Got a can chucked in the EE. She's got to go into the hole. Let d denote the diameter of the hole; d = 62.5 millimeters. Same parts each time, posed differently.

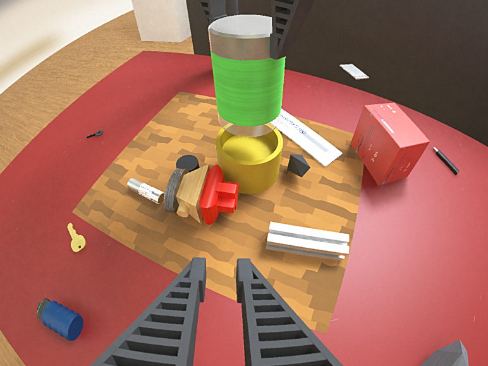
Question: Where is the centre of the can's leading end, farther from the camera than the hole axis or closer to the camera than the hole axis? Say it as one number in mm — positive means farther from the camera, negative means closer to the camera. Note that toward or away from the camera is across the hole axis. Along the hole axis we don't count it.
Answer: 0.0
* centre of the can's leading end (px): (249,118)

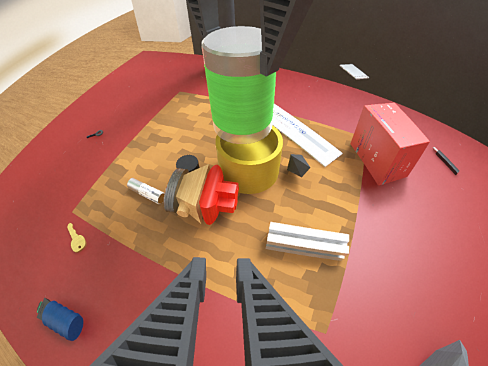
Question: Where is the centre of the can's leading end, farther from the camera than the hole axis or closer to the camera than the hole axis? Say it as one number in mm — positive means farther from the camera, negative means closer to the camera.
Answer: 5.5
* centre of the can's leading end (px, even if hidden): (242,124)

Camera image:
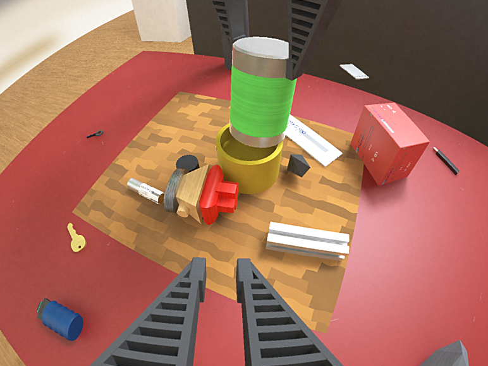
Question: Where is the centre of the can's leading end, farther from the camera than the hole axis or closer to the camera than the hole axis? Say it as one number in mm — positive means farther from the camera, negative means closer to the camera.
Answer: 10.0
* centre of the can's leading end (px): (257,131)
